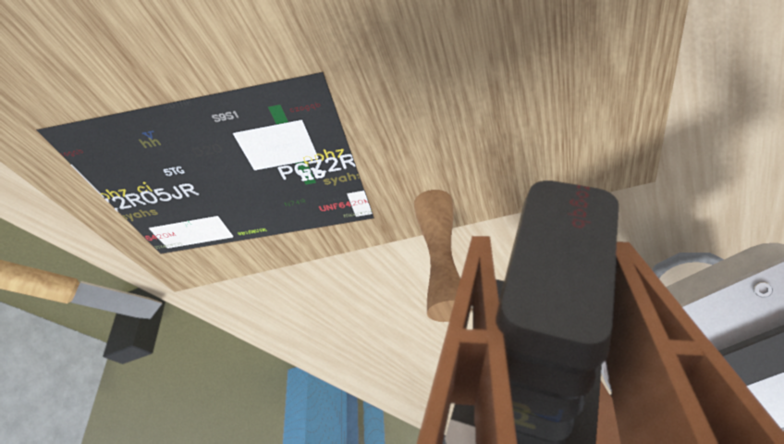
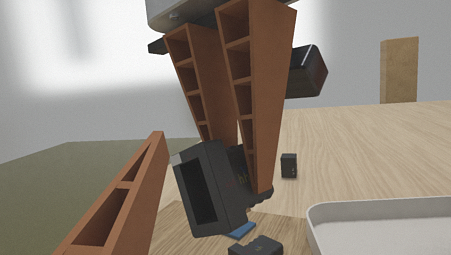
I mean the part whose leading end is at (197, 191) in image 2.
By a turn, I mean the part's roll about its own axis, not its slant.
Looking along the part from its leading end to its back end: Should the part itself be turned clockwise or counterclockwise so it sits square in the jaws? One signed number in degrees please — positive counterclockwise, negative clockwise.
-15
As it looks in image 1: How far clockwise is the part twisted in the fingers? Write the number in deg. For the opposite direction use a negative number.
15
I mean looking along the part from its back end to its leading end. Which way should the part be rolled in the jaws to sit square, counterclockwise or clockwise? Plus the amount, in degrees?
15° counterclockwise
